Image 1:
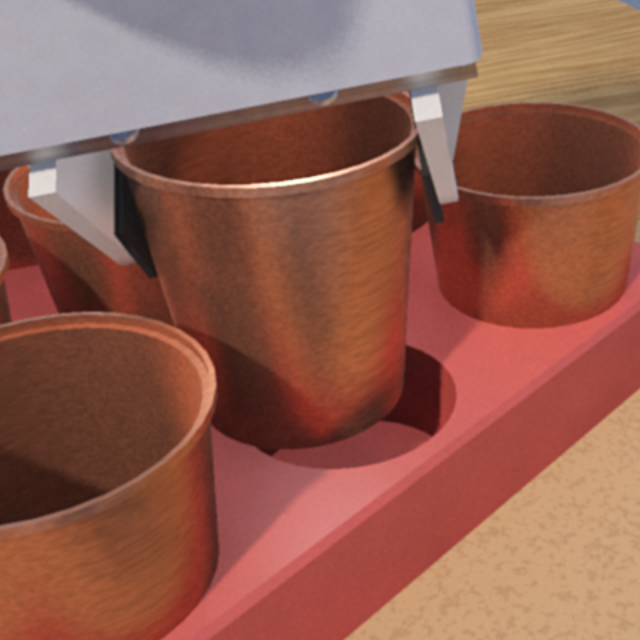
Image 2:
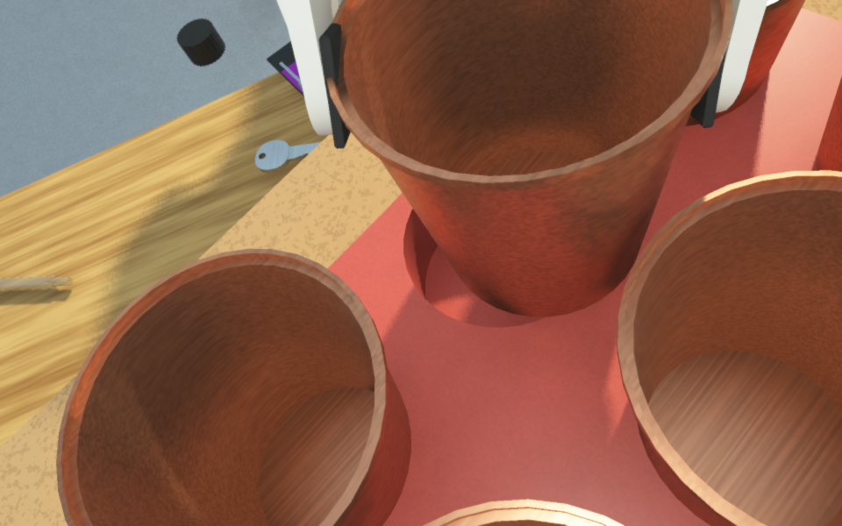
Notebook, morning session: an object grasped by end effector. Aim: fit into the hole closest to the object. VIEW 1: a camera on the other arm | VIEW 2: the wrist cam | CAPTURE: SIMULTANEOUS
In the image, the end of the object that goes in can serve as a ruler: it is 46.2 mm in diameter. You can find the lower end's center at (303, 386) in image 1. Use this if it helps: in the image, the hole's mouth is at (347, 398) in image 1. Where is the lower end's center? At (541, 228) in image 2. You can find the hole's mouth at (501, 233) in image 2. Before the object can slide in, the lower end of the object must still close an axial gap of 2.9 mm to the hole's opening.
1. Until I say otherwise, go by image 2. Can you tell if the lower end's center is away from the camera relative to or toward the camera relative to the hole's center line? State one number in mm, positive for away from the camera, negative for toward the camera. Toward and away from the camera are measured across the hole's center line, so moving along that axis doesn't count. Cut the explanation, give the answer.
-2.4
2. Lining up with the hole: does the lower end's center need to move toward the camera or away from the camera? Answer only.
away
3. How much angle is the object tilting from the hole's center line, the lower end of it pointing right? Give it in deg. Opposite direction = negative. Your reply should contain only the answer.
+0.3
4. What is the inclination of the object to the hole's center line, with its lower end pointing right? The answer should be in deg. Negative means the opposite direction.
+0.3
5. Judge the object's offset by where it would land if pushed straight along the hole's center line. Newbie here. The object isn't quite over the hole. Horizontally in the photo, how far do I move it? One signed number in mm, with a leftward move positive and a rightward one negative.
+9.8 mm
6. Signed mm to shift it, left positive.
9.8 mm
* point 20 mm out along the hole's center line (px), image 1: (339, 325)
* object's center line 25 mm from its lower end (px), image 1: (291, 292)
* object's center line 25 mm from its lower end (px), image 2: (533, 167)
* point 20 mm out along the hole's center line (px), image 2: (490, 188)
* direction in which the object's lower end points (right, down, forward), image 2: [0.23, 0.46, 0.86]
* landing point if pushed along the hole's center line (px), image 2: (542, 234)
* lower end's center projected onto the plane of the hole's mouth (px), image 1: (304, 396)
